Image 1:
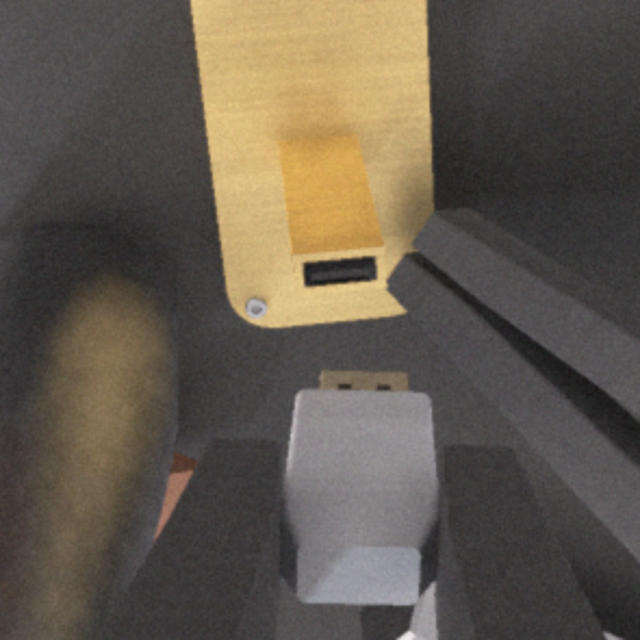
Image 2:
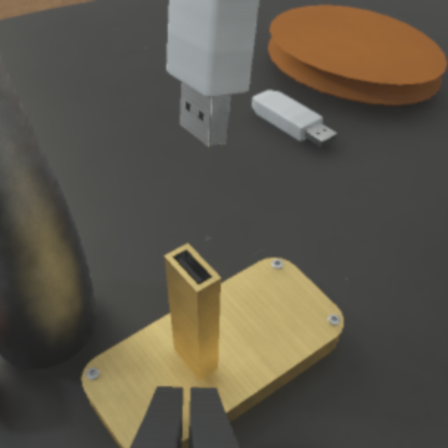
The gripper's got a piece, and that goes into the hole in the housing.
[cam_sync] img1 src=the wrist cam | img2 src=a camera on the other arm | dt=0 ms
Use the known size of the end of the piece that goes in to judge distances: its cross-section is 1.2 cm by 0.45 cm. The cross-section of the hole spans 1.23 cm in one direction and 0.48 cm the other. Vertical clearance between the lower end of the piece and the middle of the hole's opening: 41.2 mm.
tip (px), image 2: [202, 133]
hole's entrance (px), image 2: [192, 266]
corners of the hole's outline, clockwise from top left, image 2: [171, 256], [186, 248], [213, 277], [198, 285]
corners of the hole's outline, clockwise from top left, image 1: [301, 262], [376, 255], [377, 280], [304, 287]
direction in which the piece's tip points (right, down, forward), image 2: [-0.06, 0.65, 0.76]
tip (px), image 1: [363, 385]
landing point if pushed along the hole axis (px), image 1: [338, 251]
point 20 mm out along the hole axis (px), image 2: [190, 212]
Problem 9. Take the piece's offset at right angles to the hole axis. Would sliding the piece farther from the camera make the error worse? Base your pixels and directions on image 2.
Yes
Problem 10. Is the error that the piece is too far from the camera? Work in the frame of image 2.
Yes
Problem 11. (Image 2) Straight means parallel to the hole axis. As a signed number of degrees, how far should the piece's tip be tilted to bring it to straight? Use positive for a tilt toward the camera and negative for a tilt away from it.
-9.9°
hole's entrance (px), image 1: [340, 271]
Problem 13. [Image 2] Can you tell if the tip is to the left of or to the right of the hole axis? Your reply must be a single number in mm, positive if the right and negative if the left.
3.1
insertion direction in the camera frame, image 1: [-0.13, -0.51, 0.85]
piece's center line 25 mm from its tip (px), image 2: [210, 20]
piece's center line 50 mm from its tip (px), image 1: [358, 573]
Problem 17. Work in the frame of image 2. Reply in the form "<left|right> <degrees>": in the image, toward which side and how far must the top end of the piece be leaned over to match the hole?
left 4.2
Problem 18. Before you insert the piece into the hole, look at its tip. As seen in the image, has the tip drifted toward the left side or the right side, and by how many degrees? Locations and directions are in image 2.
The left side, 4.2 degrees
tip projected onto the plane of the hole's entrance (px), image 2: [203, 260]
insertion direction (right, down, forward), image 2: [0.00, 0.51, 0.86]
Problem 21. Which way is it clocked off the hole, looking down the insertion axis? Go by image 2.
Clockwise
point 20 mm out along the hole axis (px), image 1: [351, 332]
